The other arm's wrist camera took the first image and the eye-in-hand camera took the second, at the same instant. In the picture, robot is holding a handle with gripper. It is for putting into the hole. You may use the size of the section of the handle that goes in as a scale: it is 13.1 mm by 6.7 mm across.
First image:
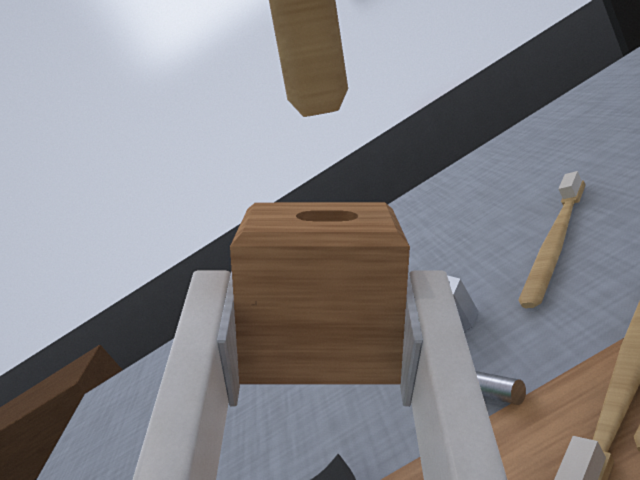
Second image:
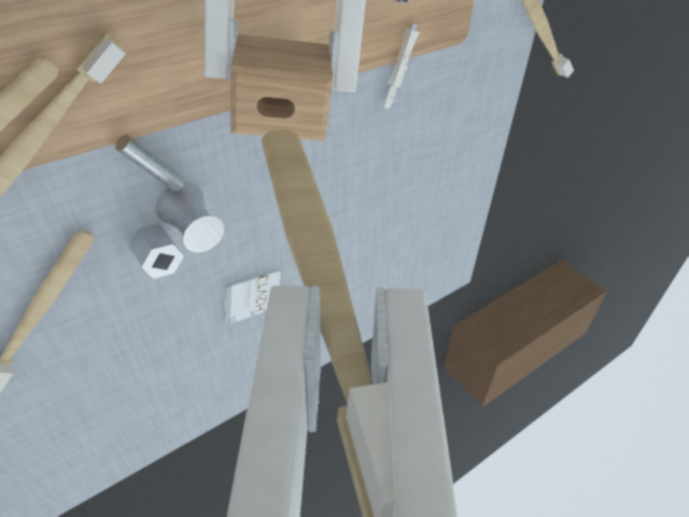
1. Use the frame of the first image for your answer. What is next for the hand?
Swing the handle's tail end 10° to the right, pivoting on its leading end. Roll it 4° clockwise, as seen from its tail end. Shift the handle 1.4 mm to the right and 0.9 mm away from the viewer. Then slide it straight in.
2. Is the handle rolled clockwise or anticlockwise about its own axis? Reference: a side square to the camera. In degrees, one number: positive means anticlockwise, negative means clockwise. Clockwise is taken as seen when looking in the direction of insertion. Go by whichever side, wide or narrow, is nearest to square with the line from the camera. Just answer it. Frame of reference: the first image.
3
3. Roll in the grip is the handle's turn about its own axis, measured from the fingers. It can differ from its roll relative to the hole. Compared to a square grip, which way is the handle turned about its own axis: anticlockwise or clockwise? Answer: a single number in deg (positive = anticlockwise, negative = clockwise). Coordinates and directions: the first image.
-4
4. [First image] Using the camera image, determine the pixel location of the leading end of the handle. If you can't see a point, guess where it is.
(321, 113)
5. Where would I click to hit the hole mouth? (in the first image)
(327, 215)
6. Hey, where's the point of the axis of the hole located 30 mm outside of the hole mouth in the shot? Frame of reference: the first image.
(327, 79)
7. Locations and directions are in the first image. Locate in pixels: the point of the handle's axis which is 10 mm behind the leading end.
(312, 64)
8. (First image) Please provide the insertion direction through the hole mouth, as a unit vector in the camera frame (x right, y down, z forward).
[0.00, 0.94, 0.35]
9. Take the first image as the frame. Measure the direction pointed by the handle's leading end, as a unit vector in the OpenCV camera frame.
[0.17, 0.93, 0.33]
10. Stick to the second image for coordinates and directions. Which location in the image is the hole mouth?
(275, 107)
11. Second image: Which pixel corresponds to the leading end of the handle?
(278, 134)
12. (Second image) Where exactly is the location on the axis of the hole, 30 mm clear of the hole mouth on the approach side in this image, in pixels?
(274, 146)
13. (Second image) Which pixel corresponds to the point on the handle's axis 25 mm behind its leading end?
(291, 173)
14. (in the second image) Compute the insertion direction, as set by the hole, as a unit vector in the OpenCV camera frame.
[-0.08, -0.64, 0.77]
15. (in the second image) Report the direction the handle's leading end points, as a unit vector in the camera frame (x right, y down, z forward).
[-0.24, -0.65, 0.72]
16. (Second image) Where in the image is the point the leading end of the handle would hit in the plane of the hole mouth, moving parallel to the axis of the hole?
(279, 106)
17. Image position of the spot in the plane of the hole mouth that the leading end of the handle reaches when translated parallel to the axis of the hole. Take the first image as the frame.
(320, 216)
